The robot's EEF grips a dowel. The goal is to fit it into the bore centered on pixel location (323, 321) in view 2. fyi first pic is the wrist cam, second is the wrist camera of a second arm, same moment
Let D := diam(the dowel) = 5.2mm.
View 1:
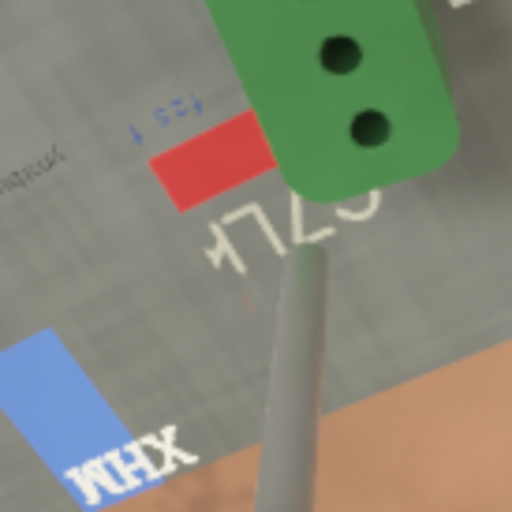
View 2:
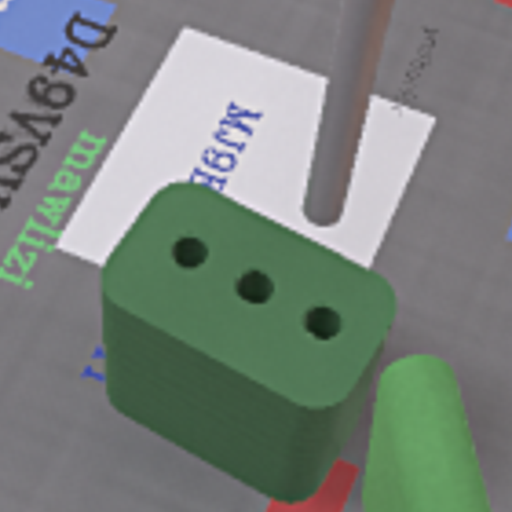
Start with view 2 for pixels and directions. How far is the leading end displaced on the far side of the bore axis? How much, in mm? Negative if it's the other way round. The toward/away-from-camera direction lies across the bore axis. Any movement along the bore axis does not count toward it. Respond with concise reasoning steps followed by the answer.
View 2: leading end at (322, 212), bore at (323, 321)
View 1: leading end at (307, 258), bore at (370, 130)
Let g be the gap along the axis, d the offset away from view 2's camera, and s the offset to the right in view 2
s ≈ -3.8 mm
In view 2 it looks 13.4 mm out along the axis: 0.49 g + 0.87 d + 0.02 s = 13.4
In view 1 it looks 15.0 mm out along the axis: 0.37 g - 0.55 d + 0.74 s = 15.0
Solving: g = 38.7 mm, d = -6.3 mm
Answer: -6.3
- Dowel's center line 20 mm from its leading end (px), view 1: (299, 350)
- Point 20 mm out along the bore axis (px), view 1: (370, 188)
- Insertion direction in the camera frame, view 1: [0.00, -0.63, 0.78]
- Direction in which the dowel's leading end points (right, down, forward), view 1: [0.00, -0.63, 0.78]
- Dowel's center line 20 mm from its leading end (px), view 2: (342, 118)
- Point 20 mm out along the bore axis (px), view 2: (341, 254)
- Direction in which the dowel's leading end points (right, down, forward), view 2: [-0.01, 0.49, 0.87]
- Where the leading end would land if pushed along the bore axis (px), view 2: (291, 349)
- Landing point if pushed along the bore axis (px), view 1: (320, 134)
